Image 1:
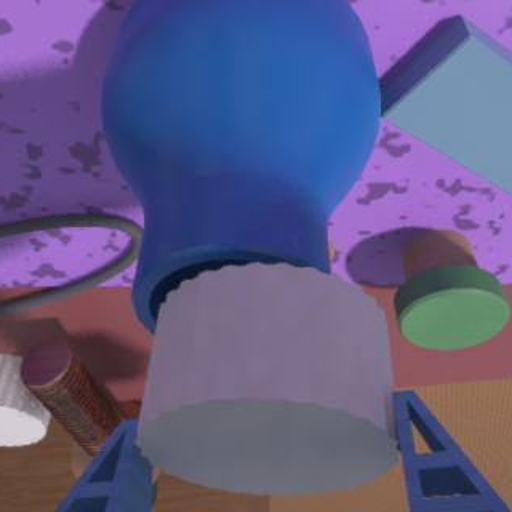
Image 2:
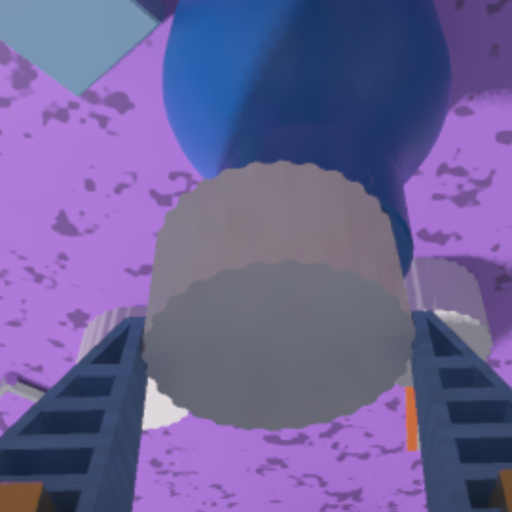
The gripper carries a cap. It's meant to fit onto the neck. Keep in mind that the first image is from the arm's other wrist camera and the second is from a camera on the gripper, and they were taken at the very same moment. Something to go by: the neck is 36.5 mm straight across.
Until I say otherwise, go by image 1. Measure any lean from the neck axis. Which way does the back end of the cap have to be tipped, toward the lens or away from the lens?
Toward the lens
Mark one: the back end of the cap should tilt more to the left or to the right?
right
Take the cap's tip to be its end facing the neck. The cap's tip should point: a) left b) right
a
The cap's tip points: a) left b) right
b
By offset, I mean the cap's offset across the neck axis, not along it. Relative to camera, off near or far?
Far
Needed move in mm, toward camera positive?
2.5 mm
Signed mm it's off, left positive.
-7.2 mm
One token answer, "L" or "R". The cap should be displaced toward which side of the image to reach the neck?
L
